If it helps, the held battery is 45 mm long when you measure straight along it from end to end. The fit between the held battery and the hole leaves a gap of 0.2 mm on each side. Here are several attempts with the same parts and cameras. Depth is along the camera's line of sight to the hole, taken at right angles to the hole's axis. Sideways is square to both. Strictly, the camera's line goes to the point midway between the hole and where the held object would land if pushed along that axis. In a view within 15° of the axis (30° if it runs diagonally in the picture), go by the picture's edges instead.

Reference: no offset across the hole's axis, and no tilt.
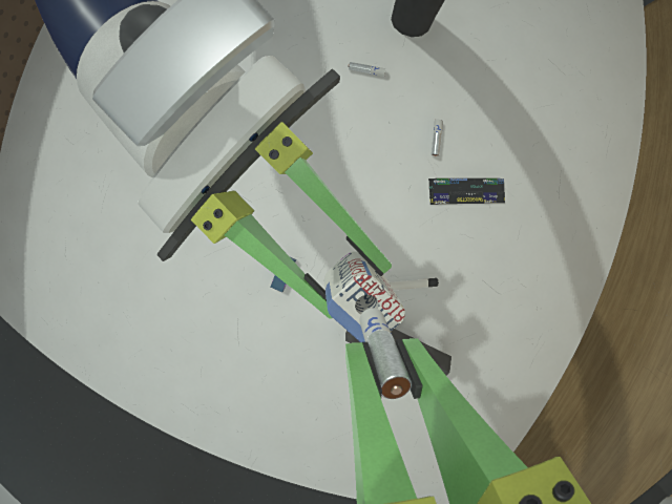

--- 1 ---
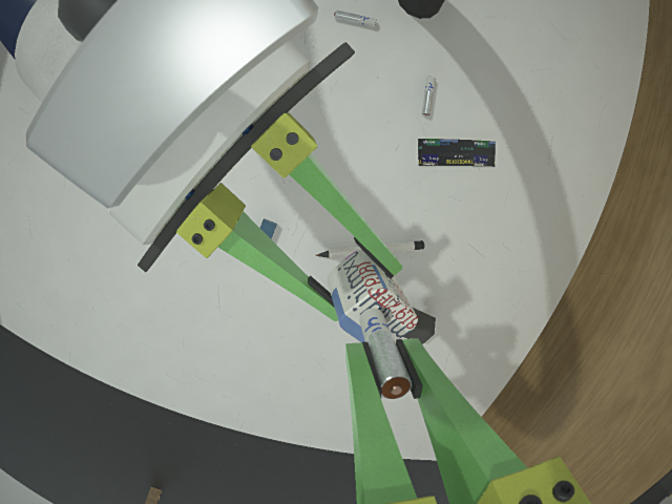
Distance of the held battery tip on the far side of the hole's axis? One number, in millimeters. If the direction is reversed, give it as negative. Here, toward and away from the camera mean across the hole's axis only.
-2.6

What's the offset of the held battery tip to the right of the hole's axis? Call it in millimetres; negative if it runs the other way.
-3.8

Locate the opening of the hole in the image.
(380, 317)

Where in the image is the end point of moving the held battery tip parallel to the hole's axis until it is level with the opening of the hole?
(370, 316)

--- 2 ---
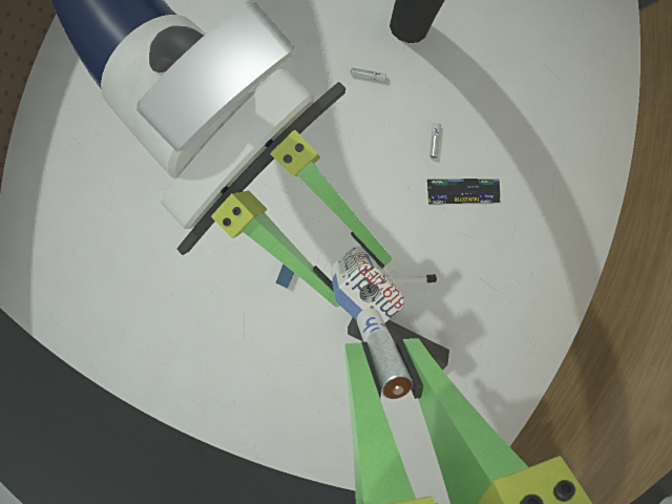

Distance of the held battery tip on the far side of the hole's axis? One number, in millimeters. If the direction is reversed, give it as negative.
-4.8

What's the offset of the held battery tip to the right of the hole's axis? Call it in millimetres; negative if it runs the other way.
-4.6

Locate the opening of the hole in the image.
(369, 293)

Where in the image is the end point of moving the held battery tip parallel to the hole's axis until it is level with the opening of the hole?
(358, 288)

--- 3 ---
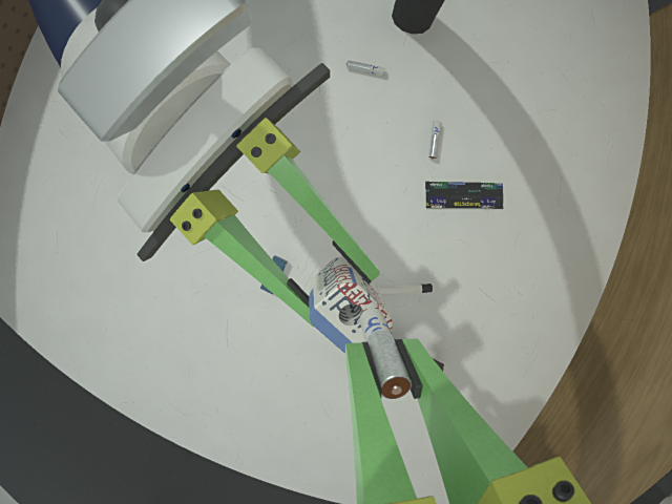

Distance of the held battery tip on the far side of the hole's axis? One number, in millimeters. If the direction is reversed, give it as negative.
2.8

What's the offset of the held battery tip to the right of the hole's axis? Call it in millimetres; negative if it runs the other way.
7.9

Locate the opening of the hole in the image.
(351, 315)

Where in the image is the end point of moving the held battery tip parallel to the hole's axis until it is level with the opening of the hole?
(370, 314)

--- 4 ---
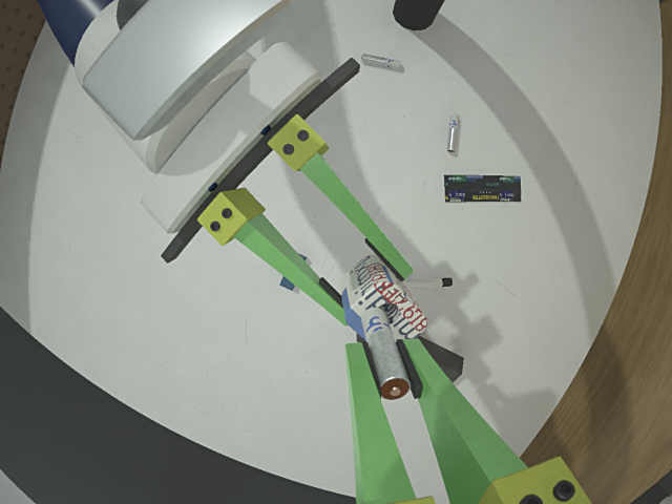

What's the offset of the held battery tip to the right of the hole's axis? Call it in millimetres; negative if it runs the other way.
-6.1

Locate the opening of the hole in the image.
(387, 314)

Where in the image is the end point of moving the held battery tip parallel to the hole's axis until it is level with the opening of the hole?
(373, 317)

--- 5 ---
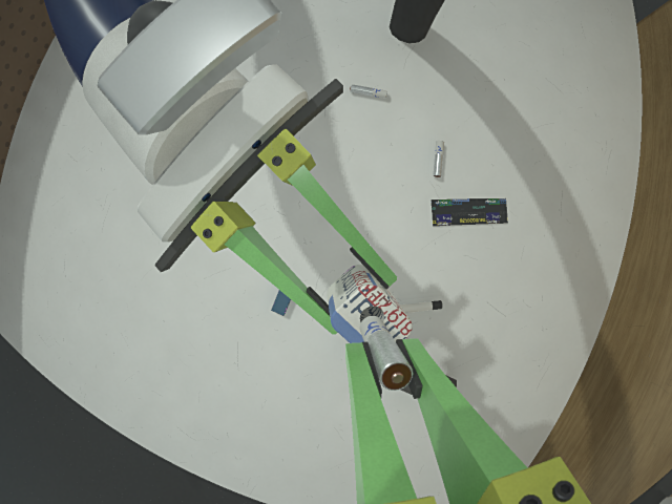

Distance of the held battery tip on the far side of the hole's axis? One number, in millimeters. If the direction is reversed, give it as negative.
2.4

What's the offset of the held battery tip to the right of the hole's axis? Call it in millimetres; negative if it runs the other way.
-1.8

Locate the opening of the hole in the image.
(372, 317)

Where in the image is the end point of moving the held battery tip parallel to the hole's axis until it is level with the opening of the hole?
(370, 323)

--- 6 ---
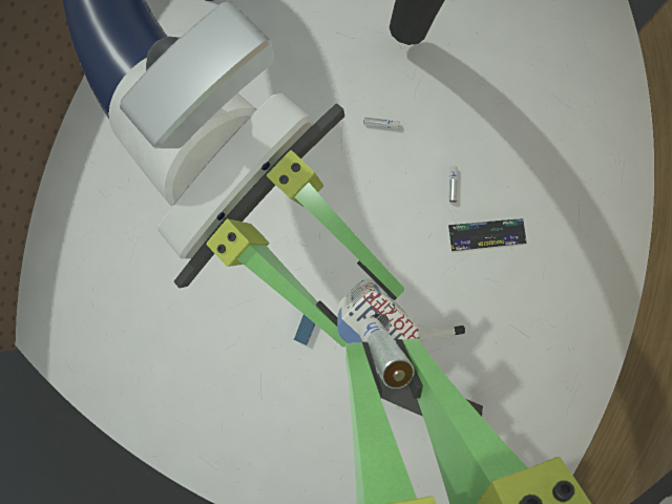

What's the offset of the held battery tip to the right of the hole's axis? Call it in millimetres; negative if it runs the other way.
-3.9

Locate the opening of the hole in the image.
(378, 325)

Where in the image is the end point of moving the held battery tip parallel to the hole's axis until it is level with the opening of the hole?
(369, 325)
